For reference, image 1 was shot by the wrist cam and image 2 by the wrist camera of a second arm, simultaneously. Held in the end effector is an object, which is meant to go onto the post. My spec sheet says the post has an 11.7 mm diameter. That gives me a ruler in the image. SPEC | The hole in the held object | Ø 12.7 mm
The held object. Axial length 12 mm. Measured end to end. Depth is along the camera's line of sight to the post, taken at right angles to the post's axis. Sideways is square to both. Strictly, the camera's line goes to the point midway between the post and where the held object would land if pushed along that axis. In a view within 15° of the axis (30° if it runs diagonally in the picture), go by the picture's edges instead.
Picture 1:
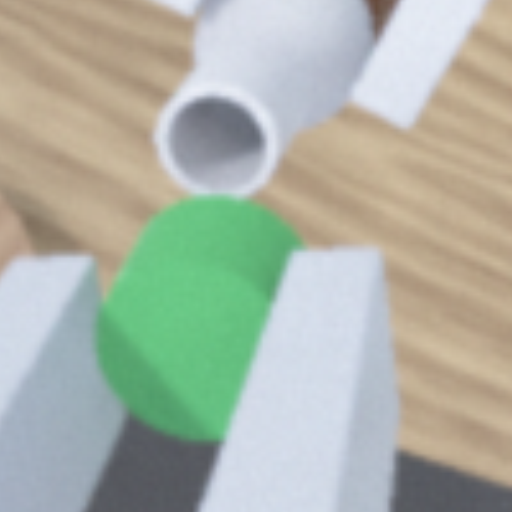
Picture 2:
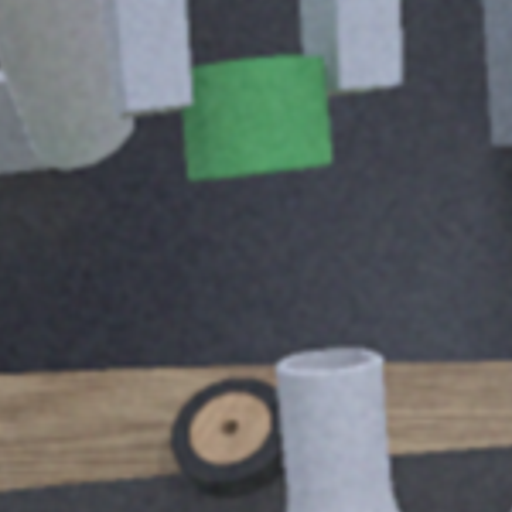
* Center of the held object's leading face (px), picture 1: [224, 280]
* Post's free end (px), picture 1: [216, 144]
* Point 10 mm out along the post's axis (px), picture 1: [188, 187]
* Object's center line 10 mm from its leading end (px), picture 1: [198, 341]
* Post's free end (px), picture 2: [328, 360]
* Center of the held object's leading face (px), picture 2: [260, 171]
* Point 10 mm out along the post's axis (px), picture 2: [322, 271]
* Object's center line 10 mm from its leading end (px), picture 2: [253, 80]
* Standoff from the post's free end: 21.2 mm
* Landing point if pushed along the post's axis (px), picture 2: [273, 362]
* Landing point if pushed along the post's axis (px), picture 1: [278, 177]

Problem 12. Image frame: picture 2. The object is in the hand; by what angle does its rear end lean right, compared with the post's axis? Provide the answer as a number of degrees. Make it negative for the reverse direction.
-2

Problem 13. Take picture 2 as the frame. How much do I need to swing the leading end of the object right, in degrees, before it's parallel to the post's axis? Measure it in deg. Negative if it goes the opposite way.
-2

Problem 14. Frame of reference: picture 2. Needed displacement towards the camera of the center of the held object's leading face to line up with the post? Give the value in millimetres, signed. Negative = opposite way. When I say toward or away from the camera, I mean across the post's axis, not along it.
+2.1

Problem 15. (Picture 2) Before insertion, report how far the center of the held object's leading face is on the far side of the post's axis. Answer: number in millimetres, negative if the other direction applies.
+2.1

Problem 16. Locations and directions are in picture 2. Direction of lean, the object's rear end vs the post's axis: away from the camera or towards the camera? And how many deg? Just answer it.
Away, 1°
